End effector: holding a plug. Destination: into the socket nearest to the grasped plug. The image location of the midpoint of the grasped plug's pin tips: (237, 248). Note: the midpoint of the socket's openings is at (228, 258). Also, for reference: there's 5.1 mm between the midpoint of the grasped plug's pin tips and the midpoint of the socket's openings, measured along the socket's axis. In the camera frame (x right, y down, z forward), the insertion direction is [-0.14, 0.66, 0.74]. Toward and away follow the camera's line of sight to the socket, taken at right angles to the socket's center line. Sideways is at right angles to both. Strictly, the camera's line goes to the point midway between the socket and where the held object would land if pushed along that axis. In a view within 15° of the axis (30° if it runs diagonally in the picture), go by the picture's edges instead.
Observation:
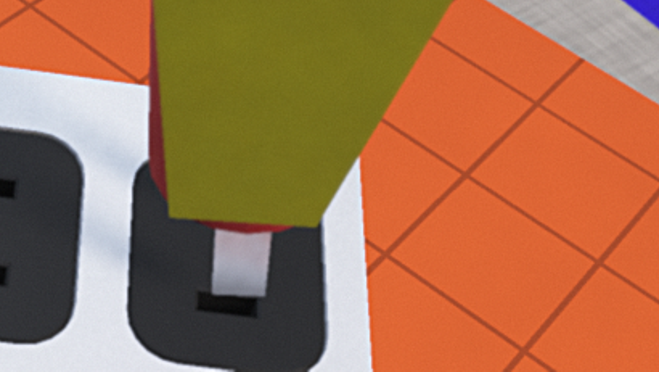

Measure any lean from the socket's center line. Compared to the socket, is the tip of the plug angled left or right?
Right.
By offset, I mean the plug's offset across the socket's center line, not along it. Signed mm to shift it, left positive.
0.6 mm
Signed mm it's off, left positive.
-0.6 mm
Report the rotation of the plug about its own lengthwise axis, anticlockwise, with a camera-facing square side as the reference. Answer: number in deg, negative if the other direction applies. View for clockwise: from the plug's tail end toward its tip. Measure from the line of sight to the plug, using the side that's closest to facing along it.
4
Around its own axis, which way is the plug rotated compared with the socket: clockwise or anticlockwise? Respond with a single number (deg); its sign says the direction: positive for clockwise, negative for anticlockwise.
0
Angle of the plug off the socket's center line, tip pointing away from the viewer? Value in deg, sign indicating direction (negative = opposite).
0
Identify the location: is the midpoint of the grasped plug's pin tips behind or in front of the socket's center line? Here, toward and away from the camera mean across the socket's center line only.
in front
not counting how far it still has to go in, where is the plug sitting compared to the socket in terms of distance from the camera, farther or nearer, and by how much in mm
nearer, 1.6 mm
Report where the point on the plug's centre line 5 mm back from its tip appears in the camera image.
(239, 223)
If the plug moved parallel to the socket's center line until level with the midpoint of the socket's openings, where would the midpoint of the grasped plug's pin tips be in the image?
(229, 269)
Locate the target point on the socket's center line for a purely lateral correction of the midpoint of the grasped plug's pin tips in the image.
(236, 236)
